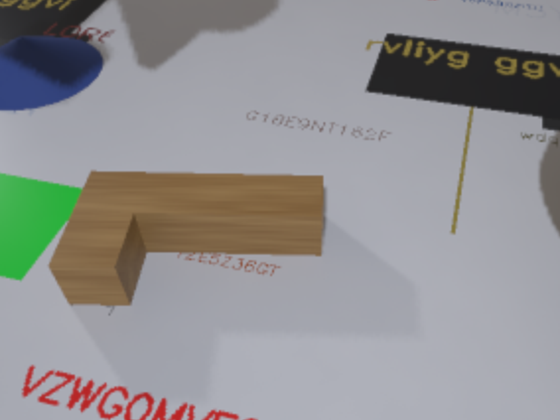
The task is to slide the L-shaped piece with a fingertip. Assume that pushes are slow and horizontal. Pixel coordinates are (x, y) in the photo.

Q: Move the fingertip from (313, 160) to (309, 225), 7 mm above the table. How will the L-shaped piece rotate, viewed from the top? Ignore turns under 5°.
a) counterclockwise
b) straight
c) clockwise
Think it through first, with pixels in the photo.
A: In the photo, it goes mostly down.
The center of mass is at (184, 222). Projected to the push's height, it's at (186, 230).
The push's line passes right of the center of mass.
Pushing down, right of the center of mass, turns it clockwise.
Answer: c
